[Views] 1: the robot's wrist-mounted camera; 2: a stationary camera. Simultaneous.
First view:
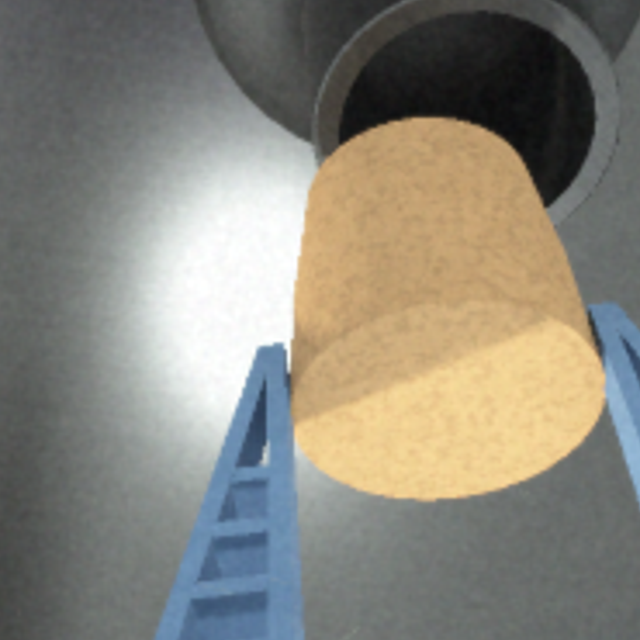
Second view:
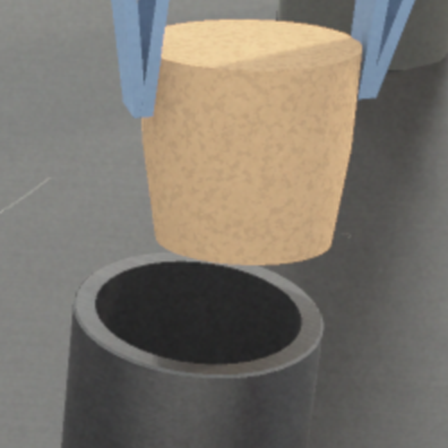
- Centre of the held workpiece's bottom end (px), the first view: (418, 204)
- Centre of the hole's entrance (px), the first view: (467, 131)
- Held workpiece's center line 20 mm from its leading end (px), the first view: (436, 328)
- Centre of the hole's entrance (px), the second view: (197, 311)
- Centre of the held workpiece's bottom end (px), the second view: (242, 238)
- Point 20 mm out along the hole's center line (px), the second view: (209, 199)
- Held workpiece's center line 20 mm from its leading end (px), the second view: (247, 115)
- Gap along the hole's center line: 11 mm
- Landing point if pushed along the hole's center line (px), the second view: (236, 297)
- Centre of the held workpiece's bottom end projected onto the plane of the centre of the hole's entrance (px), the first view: (410, 159)
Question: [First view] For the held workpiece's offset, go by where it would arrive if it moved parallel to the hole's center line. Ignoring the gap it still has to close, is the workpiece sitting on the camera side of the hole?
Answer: No
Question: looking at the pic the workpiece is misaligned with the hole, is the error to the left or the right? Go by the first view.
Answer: to the left
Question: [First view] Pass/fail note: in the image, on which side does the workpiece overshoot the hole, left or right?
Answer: Left
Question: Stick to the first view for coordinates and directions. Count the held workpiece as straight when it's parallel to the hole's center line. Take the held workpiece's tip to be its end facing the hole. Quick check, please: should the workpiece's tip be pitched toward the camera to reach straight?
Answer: No
